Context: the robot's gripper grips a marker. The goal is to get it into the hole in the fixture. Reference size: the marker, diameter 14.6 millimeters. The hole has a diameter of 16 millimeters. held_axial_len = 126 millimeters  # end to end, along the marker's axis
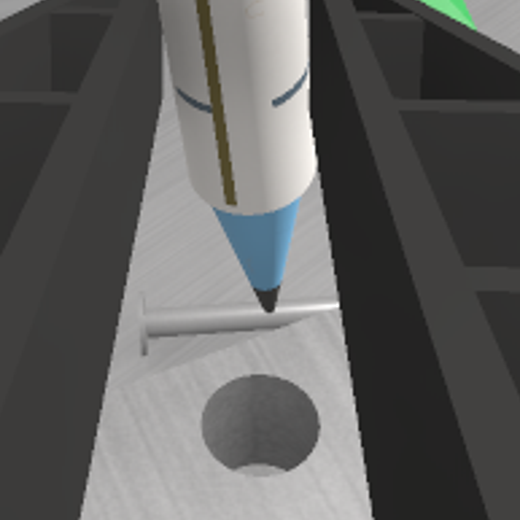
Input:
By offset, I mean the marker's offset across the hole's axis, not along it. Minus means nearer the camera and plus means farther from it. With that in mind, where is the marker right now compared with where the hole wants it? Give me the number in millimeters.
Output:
+5.0 mm
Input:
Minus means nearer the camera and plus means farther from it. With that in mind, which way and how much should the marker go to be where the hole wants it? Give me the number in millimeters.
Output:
-5.0 mm
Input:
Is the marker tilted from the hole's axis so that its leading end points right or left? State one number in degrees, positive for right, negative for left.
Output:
+5
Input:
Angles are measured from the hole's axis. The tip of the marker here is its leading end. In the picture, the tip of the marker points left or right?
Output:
right
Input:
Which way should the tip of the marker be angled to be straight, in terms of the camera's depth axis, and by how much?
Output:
Toward the camera, 5°
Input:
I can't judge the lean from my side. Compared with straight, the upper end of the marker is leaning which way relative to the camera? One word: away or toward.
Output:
toward
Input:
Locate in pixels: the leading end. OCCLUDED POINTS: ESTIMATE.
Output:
[269, 308]
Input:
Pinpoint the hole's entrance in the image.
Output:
[260, 423]
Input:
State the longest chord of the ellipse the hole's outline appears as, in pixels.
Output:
119 px
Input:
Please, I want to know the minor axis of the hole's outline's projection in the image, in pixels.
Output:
101 px
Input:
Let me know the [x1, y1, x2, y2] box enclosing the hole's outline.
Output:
[201, 374, 319, 476]
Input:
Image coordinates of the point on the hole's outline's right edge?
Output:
[320, 425]
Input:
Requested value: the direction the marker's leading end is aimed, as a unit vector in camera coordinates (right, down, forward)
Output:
[0.10, 0.72, 0.69]
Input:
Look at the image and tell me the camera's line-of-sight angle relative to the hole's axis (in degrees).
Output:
35 degrees
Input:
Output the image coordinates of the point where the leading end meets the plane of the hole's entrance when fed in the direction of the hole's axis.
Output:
[268, 392]
